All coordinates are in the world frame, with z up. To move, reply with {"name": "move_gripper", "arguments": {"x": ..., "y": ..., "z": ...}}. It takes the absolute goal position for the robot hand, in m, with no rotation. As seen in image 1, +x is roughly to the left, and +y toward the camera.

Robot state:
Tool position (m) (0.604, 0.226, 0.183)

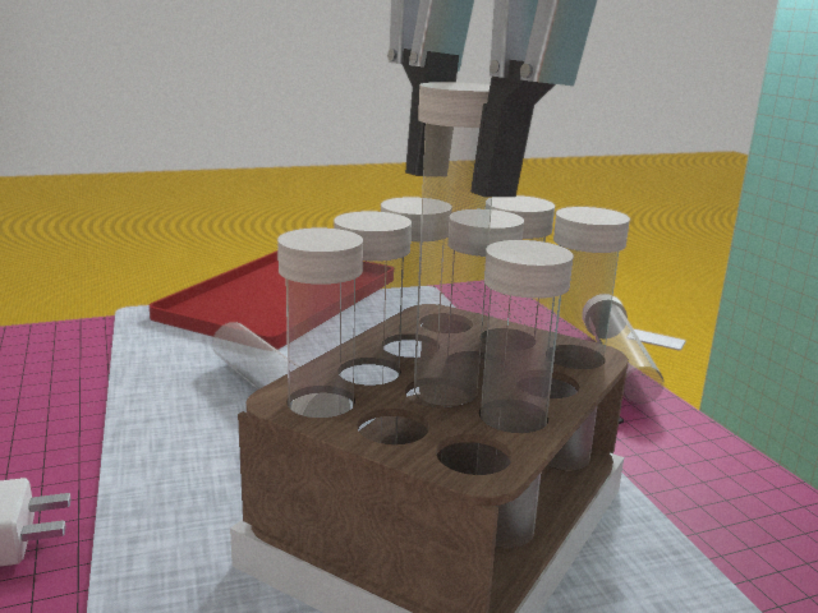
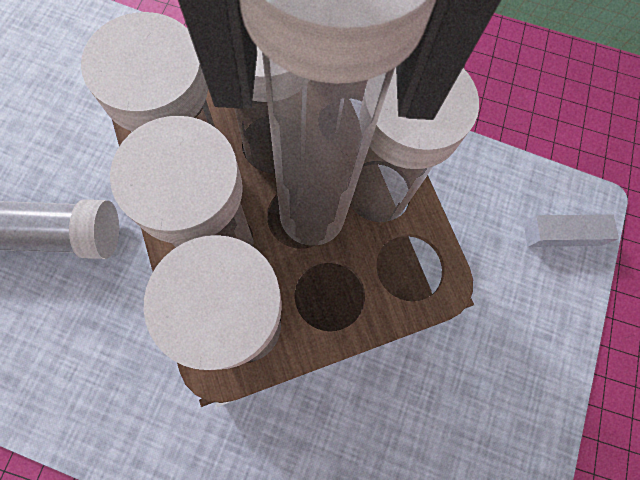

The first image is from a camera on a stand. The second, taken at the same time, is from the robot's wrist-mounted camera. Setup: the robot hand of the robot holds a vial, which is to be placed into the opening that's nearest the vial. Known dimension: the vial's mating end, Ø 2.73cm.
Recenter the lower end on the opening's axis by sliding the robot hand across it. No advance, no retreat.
{"name": "move_gripper", "arguments": {"x": 0.607, "y": 0.223, "z": 0.183}}
